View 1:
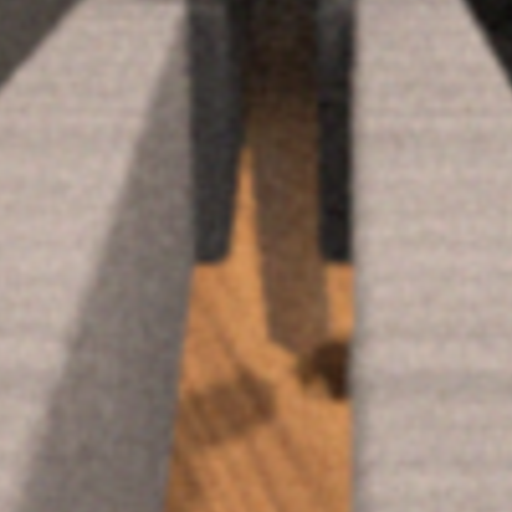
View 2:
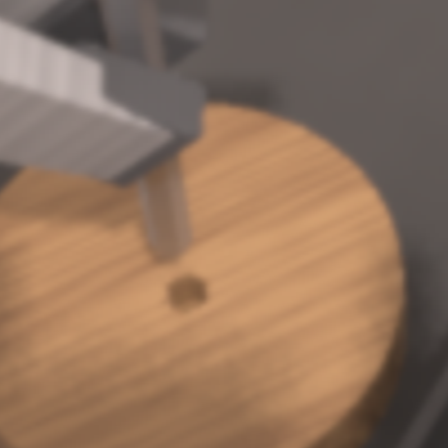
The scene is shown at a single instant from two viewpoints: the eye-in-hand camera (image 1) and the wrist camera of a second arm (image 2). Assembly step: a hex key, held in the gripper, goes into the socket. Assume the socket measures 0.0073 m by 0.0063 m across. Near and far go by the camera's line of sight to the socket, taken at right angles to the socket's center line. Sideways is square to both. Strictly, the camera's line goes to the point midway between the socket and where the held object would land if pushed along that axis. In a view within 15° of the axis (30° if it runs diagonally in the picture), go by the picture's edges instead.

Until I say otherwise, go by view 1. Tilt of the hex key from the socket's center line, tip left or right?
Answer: left
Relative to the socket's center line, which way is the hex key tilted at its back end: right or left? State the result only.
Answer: right
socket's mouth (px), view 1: (327, 368)
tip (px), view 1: (298, 326)
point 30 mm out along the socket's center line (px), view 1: (275, 256)
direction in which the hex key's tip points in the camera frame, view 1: [0.00, 0.53, 0.85]
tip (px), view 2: (171, 240)
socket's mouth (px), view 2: (185, 292)
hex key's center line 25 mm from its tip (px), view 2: (157, 163)
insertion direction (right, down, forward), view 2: [0.05, 0.60, 0.80]
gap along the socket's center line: 13 mm
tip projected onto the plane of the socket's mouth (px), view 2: (183, 287)
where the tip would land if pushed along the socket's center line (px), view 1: (320, 371)
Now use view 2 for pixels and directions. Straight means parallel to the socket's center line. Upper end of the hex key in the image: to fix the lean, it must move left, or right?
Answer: left
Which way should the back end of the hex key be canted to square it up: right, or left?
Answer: It should be canted left.
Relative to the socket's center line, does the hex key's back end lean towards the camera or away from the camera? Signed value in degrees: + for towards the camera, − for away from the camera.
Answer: +8
